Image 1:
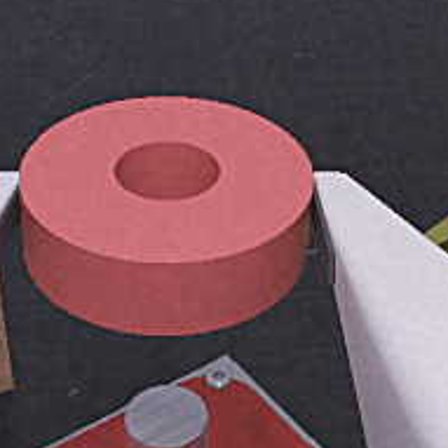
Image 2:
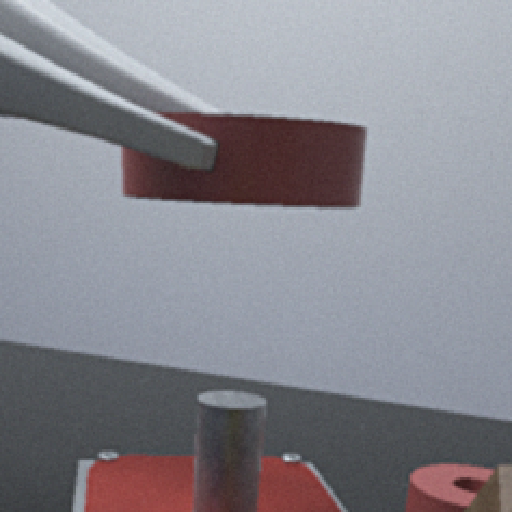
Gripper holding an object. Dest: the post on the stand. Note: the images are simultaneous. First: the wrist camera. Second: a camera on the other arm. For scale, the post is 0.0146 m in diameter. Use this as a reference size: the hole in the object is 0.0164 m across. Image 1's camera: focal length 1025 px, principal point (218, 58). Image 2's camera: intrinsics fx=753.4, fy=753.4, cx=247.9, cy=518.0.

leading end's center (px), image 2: (241, 201)
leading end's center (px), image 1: (166, 238)
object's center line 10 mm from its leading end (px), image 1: (167, 186)
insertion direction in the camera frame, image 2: [-0.07, 0.92, 0.39]

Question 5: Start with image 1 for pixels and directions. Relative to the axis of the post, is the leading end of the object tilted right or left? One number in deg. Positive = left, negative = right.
1.9

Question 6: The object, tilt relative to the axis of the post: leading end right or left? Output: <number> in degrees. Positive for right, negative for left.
-1.9
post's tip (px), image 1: (166, 415)
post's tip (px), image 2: (231, 399)
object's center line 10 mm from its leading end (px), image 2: (243, 142)
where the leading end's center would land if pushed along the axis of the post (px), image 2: (229, 400)

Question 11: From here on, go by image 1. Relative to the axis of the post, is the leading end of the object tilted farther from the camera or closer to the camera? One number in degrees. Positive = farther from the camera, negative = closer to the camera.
0.7

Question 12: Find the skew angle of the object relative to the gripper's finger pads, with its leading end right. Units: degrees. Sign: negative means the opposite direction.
-1.9
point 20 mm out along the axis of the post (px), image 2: (237, 302)
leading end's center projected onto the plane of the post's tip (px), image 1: (171, 415)

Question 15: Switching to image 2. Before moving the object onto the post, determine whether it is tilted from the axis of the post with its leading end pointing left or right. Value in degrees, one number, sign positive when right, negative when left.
1.4

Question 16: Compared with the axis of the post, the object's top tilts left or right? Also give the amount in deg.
left, 1.4°
